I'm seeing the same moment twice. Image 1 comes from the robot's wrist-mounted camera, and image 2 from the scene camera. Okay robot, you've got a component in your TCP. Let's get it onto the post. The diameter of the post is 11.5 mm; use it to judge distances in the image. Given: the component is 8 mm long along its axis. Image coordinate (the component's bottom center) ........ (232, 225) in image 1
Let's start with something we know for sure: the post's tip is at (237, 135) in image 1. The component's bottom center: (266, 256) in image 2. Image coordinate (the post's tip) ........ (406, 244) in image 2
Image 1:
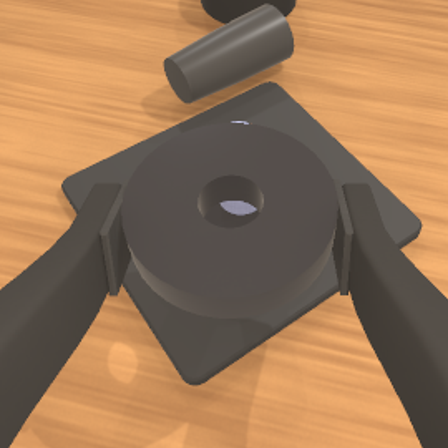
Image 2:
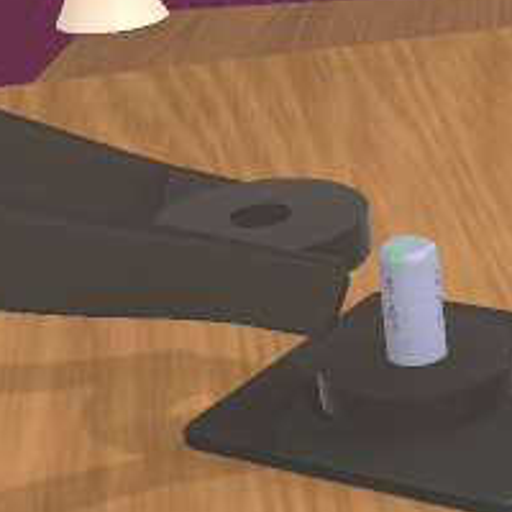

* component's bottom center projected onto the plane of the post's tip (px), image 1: (233, 237)
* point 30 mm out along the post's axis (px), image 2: (390, 92)
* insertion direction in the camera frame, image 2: [0.06, 0.91, 0.40]
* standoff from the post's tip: 4.2 mm
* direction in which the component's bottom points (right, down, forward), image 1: [-0.02, 0.59, 0.80]
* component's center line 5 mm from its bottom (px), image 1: (231, 210)

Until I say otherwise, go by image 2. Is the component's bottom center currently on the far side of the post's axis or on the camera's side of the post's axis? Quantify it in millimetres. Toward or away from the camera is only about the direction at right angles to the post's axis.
8.4 mm to the camera's side

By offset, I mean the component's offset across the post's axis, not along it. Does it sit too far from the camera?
No.
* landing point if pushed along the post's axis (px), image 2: (268, 277)
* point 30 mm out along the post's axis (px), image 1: (231, 25)
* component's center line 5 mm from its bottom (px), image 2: (262, 230)

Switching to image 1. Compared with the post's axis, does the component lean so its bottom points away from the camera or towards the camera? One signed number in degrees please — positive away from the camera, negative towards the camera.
0.0
